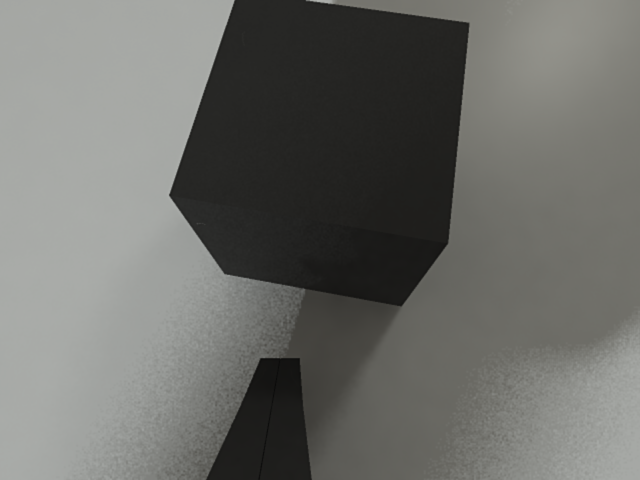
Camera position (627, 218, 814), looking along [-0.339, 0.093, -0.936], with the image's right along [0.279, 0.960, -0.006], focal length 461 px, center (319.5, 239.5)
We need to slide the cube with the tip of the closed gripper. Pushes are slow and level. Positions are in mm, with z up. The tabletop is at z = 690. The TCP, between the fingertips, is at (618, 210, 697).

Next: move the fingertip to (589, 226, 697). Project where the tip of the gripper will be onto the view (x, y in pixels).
(312, 256)

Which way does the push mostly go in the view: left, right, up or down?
up

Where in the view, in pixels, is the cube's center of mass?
(329, 166)

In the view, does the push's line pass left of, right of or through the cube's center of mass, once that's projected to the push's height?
Through it

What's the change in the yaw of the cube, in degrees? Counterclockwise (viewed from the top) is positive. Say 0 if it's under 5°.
0

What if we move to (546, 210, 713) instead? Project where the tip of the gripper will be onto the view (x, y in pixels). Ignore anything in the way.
(209, 107)
